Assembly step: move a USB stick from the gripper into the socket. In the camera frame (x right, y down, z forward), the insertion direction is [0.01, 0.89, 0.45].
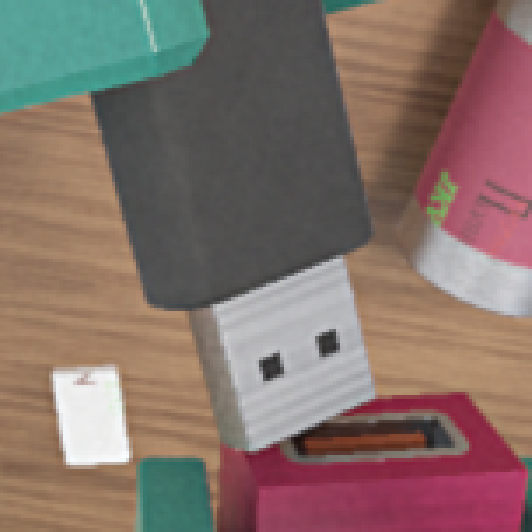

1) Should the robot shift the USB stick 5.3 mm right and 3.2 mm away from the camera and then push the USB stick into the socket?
No. Tilt the USB stick's tail end 17 deg right and 9 deg towards the camera, pivoting on its leading end. Turn it 22 deg clockwise, as seen from its tail end. Then make that move, and push it straight in.

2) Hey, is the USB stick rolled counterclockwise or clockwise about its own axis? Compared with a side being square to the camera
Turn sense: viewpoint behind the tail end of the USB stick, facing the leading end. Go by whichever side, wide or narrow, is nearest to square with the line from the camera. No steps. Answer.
Counterclockwise

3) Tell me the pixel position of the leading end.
[300, 422]

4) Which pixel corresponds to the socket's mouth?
[368, 437]

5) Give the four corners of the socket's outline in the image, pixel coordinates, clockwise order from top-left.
[282, 426], [435, 417], [458, 447], [298, 458]

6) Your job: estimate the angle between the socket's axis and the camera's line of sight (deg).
62

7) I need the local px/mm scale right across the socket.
12.9

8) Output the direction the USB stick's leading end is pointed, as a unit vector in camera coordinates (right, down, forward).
[0.27, 0.93, 0.24]

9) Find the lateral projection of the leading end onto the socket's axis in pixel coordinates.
[371, 410]

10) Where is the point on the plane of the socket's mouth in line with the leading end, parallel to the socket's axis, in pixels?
[298, 450]

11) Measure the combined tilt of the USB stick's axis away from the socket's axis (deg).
20
